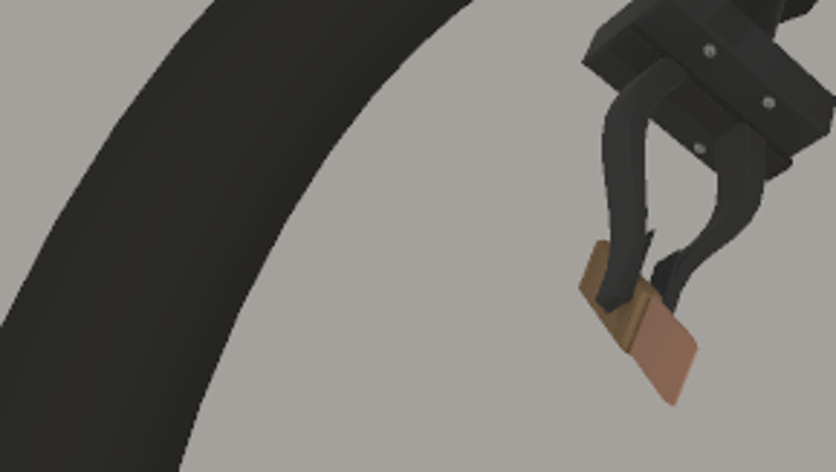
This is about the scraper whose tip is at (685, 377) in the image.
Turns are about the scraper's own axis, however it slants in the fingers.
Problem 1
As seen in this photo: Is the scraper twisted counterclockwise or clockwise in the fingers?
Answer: Counterclockwise
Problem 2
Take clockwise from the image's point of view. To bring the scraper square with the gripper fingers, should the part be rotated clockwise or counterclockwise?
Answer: Clockwise
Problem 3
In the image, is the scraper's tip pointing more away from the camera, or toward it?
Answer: Toward
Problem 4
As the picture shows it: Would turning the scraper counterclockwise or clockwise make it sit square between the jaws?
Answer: Clockwise
